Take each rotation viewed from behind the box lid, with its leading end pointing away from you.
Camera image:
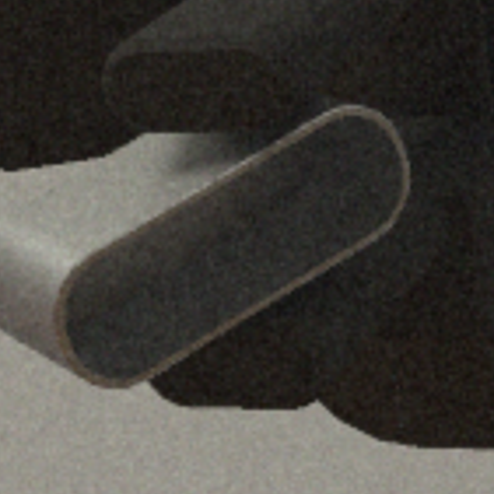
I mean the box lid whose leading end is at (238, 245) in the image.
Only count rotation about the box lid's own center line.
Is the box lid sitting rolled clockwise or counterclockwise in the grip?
Clockwise

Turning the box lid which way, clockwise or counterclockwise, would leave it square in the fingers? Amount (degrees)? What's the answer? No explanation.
Counterclockwise, 16 degrees
